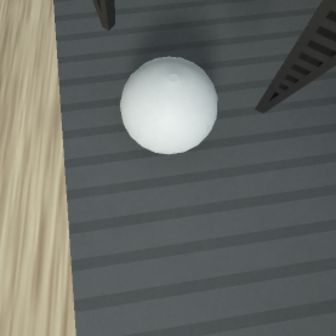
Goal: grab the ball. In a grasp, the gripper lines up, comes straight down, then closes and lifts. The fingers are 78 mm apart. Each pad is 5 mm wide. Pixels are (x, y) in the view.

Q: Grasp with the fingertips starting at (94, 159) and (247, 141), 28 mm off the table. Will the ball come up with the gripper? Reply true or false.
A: false
